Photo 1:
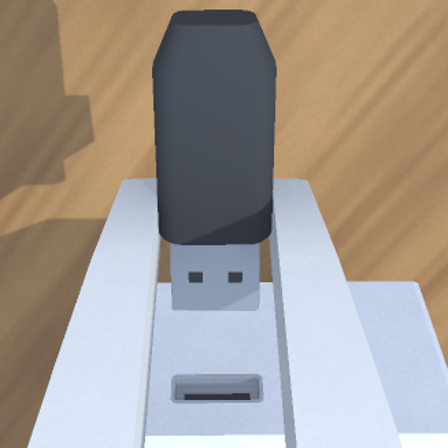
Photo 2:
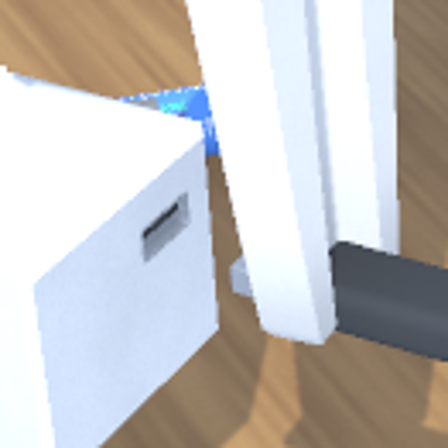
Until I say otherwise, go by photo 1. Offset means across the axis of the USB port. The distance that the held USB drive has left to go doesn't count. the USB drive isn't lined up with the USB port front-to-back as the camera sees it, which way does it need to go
forward, toward the camera
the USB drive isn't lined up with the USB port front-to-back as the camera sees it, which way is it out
back, away from the camera
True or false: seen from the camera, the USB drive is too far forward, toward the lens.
False
